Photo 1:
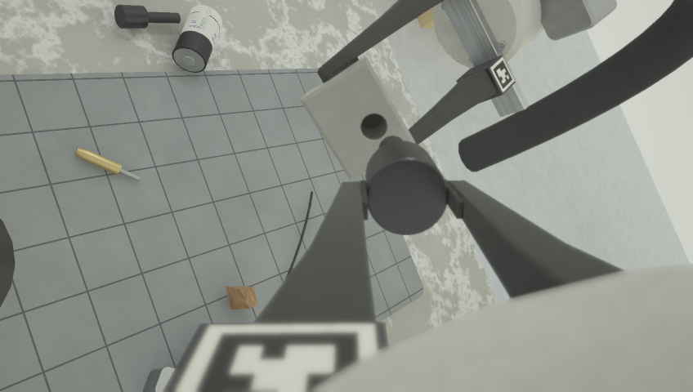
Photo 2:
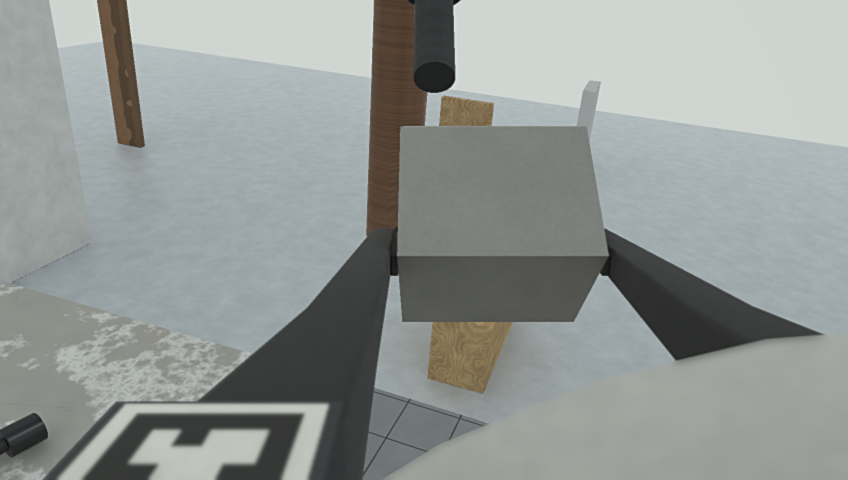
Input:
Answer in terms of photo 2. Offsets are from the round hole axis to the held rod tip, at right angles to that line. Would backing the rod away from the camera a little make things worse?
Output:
No

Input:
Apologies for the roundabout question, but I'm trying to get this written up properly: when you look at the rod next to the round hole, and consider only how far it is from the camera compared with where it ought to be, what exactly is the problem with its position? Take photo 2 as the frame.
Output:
It's too close to the camera

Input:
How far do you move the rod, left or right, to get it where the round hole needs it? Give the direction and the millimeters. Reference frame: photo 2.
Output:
7.0 mm right

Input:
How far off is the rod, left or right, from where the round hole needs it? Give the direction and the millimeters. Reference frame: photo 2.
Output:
7.0 mm left
